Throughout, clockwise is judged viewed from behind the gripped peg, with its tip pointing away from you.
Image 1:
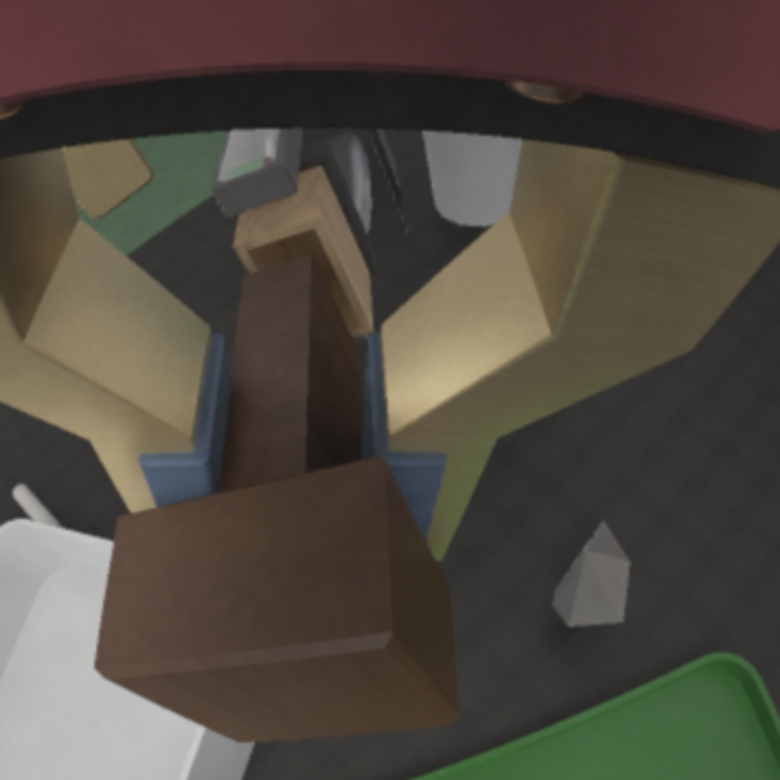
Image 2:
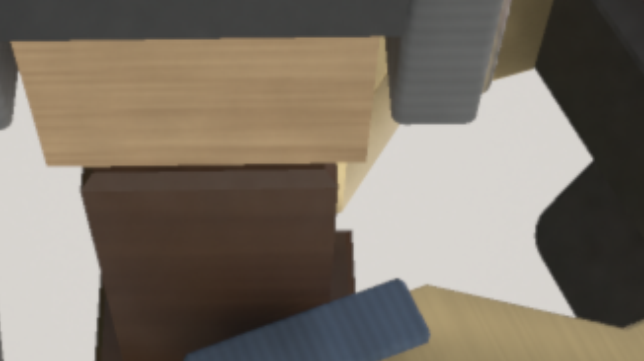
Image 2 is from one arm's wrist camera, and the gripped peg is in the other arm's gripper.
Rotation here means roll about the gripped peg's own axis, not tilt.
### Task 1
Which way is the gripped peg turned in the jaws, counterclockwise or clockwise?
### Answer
Counterclockwise
